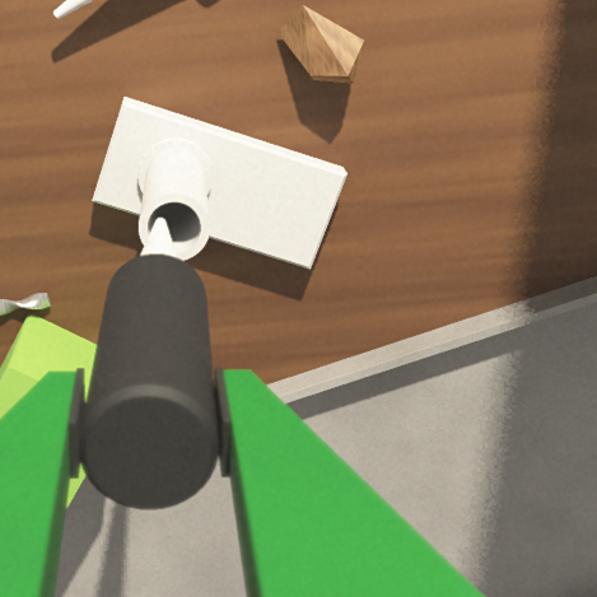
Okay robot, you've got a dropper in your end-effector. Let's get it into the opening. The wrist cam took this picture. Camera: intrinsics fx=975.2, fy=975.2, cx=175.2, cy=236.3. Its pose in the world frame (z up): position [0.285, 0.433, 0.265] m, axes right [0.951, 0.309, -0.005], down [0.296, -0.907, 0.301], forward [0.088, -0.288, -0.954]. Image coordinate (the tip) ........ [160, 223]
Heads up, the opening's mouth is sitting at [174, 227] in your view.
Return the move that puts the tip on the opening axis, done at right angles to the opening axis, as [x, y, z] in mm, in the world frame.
[3.4, -0.8, 0.0]

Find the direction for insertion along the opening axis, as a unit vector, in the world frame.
[0.00, 0.00, -1.00]
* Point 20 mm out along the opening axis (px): [173, 256]
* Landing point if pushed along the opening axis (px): [160, 219]

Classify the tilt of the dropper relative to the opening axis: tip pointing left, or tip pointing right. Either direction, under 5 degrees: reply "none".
none

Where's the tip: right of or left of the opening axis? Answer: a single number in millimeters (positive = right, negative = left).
-3.0

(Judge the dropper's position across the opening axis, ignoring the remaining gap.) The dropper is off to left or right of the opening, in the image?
Left

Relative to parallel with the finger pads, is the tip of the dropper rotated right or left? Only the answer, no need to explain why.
Right

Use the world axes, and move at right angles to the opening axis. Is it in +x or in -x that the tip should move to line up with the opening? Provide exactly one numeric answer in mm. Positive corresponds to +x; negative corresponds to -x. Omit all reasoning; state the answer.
3.4
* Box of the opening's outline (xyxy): [147, 201, 201, 253]

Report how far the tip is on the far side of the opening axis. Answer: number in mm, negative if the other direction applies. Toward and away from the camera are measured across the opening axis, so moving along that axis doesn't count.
-1.7
